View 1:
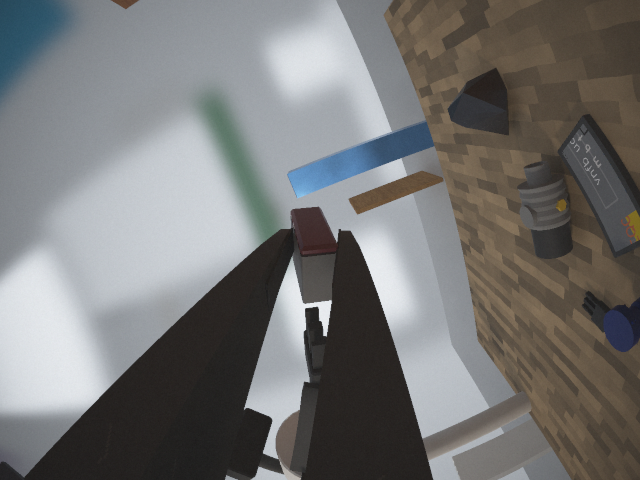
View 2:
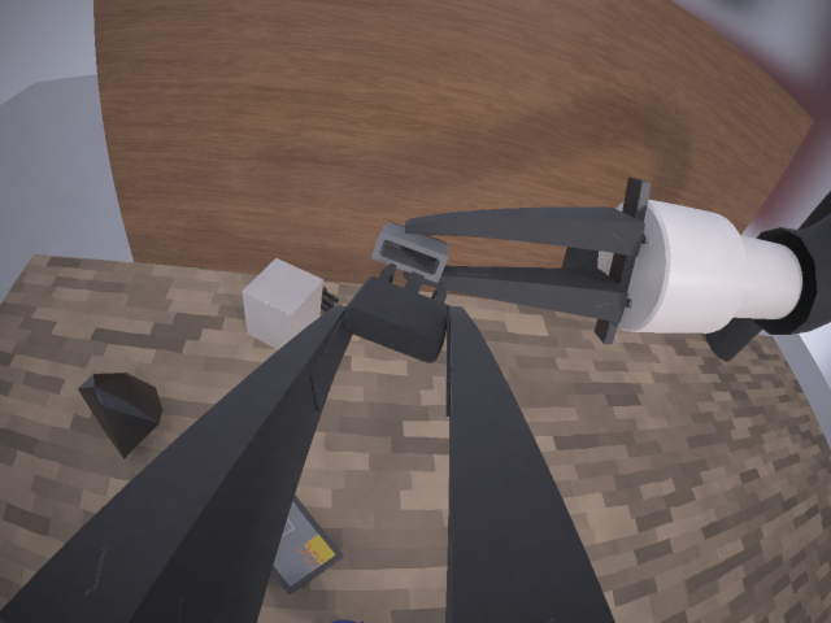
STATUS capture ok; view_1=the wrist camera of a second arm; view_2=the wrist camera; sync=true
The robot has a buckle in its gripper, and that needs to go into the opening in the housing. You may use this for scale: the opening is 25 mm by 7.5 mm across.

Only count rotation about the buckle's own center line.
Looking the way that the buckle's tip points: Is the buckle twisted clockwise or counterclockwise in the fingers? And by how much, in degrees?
clockwise, 20 degrees
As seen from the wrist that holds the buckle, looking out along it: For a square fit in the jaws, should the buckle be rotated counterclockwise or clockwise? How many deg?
counterclockwise, 20 degrees
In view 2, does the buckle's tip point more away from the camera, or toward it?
away
